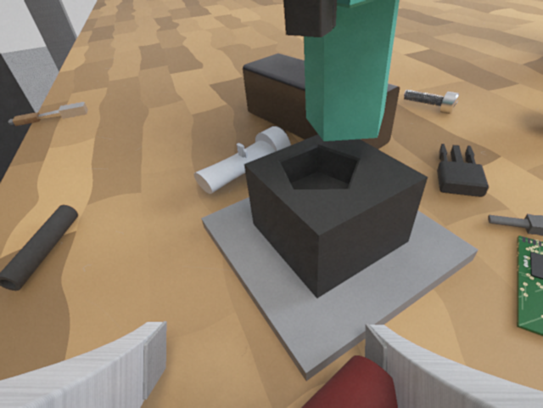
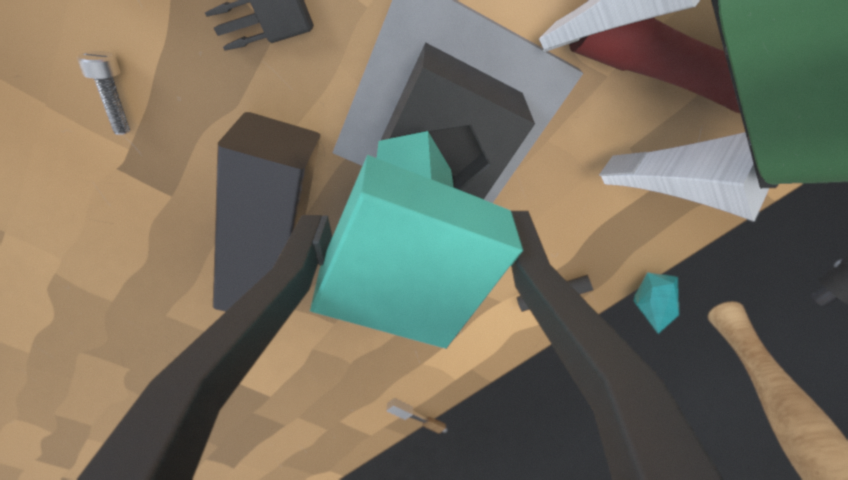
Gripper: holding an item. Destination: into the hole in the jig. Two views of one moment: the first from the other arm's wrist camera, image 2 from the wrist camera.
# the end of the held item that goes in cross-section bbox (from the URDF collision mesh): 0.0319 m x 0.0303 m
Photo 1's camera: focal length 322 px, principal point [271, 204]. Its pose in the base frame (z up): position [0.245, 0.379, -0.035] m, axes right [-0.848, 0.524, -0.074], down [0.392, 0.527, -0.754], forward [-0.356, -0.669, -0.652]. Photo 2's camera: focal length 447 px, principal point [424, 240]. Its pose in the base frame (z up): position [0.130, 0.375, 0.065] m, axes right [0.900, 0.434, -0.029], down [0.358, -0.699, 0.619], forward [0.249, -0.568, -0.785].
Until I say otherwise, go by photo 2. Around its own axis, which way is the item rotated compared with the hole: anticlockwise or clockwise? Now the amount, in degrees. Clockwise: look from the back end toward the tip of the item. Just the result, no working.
Anticlockwise, 1.1°
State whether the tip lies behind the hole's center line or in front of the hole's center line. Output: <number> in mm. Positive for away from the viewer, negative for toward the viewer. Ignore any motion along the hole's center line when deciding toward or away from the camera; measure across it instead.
-3.2
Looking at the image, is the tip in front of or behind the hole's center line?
In front
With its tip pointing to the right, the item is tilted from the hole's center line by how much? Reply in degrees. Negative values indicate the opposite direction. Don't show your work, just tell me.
-3.0
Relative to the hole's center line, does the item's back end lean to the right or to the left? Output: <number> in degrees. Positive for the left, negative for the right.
-3.0
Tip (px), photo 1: [346, 121]
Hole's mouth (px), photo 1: [319, 167]
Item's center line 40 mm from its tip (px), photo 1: [352, 9]
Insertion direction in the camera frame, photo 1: [0.07, 0.75, 0.65]
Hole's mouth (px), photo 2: [450, 159]
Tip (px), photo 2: [410, 166]
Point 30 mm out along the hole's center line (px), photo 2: [452, 196]
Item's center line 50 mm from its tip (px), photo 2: [410, 243]
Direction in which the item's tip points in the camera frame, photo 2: [-0.02, -0.62, 0.78]
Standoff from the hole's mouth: 13.1 mm
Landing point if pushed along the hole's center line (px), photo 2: [412, 151]
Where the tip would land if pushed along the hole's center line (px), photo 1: [343, 149]
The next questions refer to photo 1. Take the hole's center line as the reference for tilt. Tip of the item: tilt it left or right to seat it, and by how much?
Left by 1.5°
